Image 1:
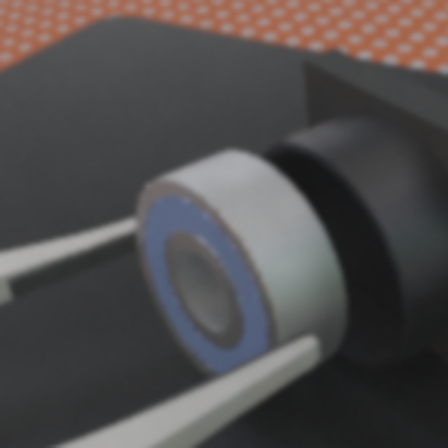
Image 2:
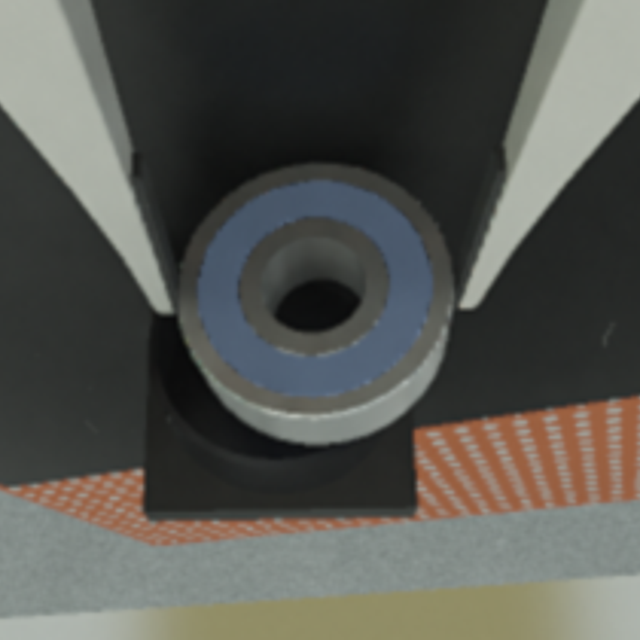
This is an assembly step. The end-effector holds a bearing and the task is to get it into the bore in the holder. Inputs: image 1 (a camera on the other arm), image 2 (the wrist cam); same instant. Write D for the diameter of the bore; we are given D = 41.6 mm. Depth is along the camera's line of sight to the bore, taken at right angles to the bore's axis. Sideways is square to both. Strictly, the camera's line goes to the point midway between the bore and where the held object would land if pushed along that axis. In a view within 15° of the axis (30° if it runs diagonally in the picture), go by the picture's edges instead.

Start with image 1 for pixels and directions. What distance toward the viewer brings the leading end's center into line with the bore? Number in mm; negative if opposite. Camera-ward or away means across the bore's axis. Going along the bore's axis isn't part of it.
5.8
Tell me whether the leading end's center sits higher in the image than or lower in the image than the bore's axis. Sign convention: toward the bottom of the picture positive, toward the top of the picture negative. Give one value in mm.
-4.8
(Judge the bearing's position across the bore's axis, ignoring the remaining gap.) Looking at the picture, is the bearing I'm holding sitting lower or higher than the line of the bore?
higher
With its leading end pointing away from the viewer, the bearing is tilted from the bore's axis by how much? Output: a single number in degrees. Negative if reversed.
6.1
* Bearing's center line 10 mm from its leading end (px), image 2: (315, 295)
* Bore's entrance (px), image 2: (276, 345)
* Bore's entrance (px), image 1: (324, 260)
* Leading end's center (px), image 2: (320, 322)
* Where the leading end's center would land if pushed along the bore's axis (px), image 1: (299, 243)
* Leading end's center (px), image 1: (264, 260)
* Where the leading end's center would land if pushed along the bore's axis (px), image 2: (319, 342)
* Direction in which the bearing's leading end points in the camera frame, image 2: [0.09, 0.25, 0.96]
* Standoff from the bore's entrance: 7.6 mm
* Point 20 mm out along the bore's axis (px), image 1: (228, 308)
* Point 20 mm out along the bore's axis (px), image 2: (271, 287)
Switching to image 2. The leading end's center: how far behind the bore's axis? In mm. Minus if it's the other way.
0.3
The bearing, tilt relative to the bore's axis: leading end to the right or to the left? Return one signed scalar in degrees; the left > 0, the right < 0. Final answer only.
-5.3
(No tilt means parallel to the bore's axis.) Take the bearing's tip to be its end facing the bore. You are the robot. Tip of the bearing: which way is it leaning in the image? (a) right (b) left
a
